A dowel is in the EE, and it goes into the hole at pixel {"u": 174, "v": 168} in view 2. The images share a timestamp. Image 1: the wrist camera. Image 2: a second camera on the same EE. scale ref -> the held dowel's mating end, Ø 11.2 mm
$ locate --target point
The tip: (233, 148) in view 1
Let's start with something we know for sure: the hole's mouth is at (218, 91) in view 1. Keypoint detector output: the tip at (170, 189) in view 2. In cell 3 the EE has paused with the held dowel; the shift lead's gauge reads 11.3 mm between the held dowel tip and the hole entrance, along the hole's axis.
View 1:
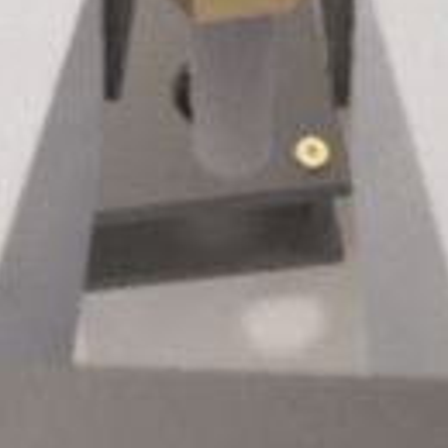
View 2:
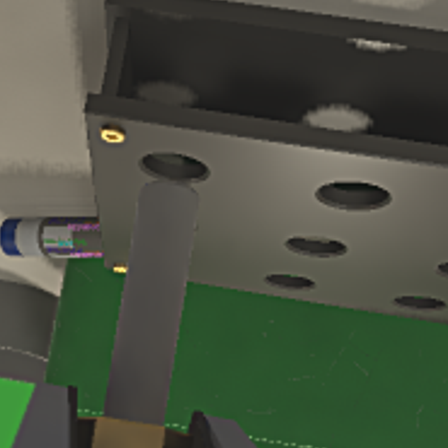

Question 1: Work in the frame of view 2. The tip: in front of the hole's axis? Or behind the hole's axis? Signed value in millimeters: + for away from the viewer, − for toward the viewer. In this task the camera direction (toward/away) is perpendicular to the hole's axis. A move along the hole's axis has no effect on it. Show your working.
View 2: tip at (170, 189), hole at (174, 168)
View 1: tip at (233, 148), hole at (218, 91)
Let g be the gap along the axis, d the offset away from view 2's camera, and s the offset to the right in view 2
s ≈ 0.0 mm
In view 2 it looks 3.7 mm out along the axis: 0.92 g + 0.38 d = 3.7
In view 1 it looks -8.2 mm out along the axis: 0.56 g + 0.82 d - 0.11 s = -8.2
Solving: g = 11.4 mm, d = -17.8 mm
Final answer: -17.8
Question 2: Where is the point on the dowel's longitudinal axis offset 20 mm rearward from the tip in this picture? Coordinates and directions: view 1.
(231, 68)
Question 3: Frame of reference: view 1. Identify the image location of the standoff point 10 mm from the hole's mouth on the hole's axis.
(218, 54)
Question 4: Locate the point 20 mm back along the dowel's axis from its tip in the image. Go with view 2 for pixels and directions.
(153, 295)
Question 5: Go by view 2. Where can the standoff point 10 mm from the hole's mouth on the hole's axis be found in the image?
(165, 215)
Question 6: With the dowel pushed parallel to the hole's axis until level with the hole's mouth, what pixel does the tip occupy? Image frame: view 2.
(181, 130)
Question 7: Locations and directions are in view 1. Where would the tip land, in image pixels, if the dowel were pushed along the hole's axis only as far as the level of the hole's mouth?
(232, 189)
